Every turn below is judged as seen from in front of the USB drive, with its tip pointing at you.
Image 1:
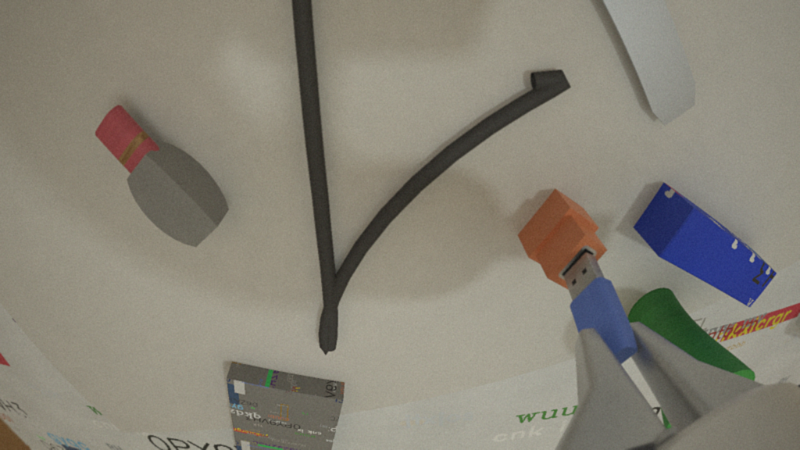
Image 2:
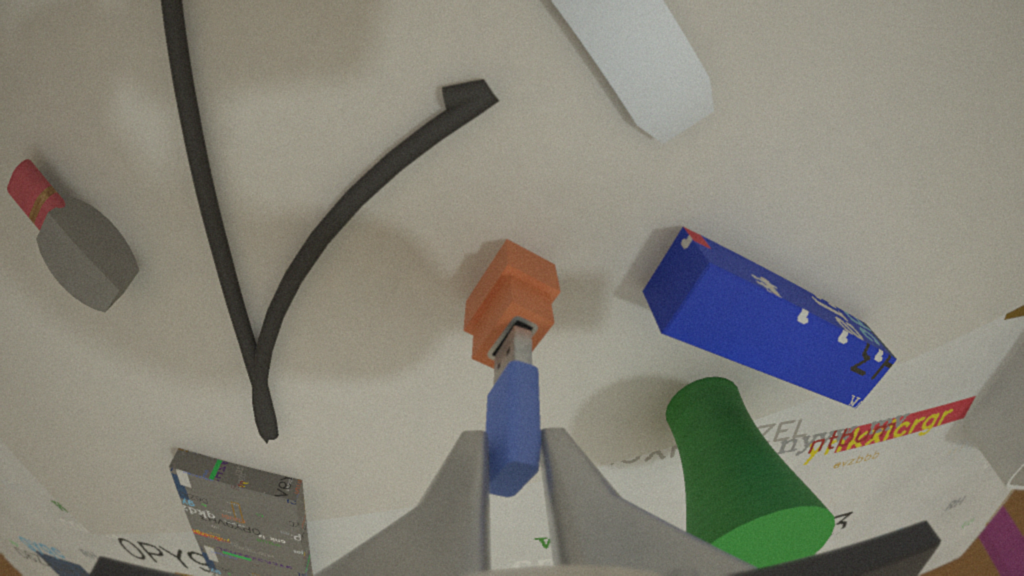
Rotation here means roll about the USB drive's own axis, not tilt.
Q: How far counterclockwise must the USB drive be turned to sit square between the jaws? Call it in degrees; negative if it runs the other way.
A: -24

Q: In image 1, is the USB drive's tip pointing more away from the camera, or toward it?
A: away
